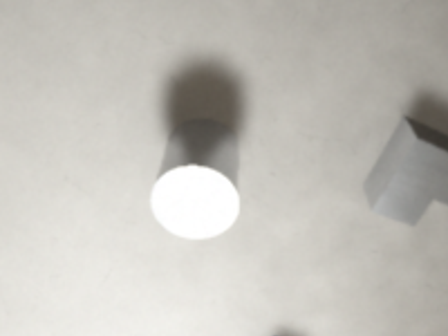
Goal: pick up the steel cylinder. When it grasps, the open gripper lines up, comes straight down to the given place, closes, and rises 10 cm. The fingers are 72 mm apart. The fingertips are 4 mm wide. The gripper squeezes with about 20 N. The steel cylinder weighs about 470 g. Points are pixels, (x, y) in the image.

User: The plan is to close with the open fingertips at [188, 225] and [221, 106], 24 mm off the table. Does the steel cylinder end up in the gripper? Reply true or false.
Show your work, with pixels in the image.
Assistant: Way in: clear.
The fingers overlap it by 25 mm from their tips.
Width at the pads: 39 mm
Once gripped, the pads press on it head-on.
Weight: about 470 g
Center of mass: [199, 175], 2 mm horizontally from the middle of where it's gripped
The pads can hold that.
Answer: true
